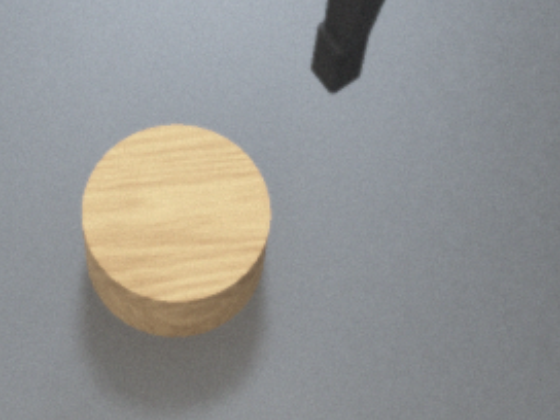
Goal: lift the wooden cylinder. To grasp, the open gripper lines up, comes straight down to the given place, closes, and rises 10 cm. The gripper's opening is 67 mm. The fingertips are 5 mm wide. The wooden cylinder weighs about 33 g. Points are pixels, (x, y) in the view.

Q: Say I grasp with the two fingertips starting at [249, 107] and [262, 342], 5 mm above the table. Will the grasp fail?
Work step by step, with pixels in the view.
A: Way in: clear.
The fingers overlap it by 26 mm from their tips.
They only catch its edge, so the first finger pushes it aside.
Answer: Yes.
